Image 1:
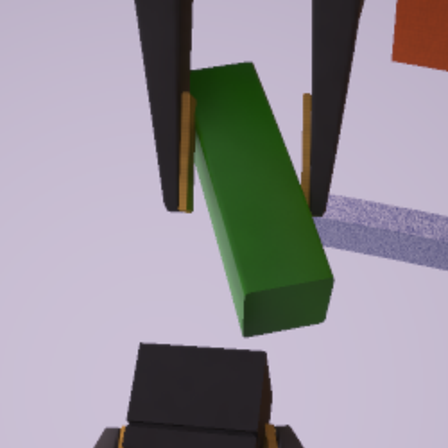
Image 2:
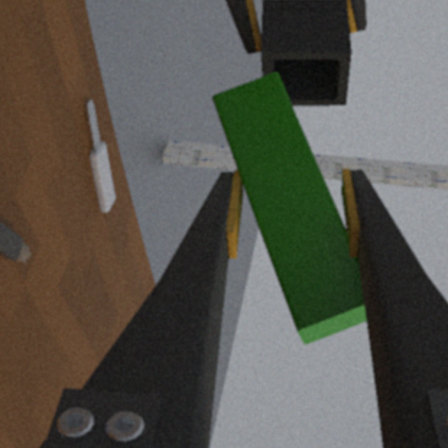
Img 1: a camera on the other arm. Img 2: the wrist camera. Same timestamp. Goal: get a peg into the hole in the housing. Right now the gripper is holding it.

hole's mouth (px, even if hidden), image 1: x=210, y=370
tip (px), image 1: x=287, y=309
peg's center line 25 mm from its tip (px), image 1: x=261, y=226
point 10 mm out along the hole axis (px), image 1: x=215, y=333
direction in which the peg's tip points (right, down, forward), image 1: [0.18, 0.89, -0.41]
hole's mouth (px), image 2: x=305, y=80
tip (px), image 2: x=250, y=102
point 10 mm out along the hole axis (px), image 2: x=306, y=104
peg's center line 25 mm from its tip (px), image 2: x=276, y=168
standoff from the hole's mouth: 14 mm
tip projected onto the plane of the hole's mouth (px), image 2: x=251, y=67
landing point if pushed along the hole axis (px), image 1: x=281, y=364
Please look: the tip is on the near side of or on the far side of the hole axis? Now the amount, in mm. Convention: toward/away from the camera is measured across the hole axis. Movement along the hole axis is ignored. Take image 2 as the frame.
7 mm to the near side
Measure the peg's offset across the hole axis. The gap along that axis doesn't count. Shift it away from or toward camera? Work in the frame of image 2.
Away
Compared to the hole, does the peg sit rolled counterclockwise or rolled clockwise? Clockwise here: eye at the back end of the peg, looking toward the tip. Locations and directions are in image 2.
counterclockwise
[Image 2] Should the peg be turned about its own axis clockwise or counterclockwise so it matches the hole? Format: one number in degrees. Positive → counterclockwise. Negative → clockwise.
-7
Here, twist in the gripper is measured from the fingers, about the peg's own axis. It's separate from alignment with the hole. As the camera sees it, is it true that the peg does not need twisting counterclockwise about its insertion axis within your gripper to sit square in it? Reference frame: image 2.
Yes
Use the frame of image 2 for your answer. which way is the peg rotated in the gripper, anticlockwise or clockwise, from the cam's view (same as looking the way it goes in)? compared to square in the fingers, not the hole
anticlockwise
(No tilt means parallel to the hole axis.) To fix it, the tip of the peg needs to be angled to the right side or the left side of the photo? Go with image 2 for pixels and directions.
It needs to be angled to the right side.
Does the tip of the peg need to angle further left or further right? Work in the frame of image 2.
Further right
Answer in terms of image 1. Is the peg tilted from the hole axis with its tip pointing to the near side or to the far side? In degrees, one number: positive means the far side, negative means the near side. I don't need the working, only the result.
-5
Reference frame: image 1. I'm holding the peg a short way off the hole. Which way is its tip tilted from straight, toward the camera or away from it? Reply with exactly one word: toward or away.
toward
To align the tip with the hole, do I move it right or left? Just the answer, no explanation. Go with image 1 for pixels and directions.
left
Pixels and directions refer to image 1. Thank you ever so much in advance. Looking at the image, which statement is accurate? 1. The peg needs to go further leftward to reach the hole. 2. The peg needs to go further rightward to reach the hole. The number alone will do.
1
